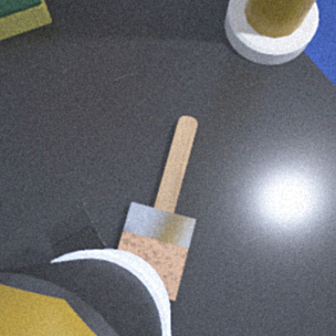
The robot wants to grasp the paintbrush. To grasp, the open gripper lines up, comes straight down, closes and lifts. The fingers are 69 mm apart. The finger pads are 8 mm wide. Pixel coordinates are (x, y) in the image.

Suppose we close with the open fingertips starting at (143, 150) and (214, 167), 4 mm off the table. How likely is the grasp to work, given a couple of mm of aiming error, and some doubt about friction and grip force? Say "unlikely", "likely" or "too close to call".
likely
